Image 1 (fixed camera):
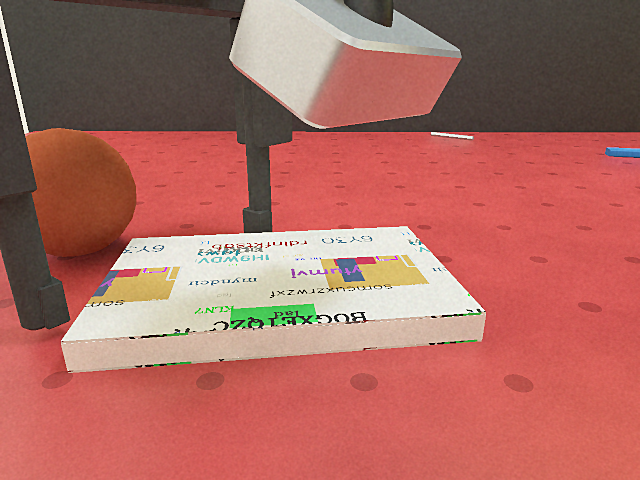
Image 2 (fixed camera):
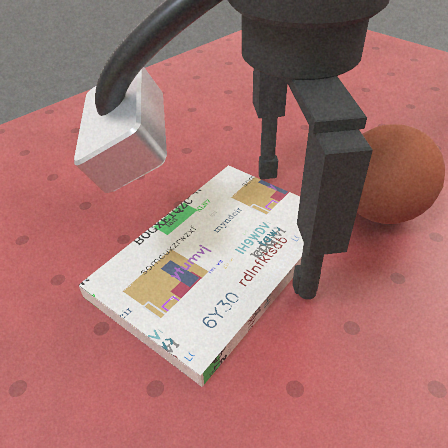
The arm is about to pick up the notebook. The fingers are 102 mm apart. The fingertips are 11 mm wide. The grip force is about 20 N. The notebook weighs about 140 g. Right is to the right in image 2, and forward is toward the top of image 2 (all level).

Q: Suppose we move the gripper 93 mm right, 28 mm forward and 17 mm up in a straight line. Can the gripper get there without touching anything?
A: Yes
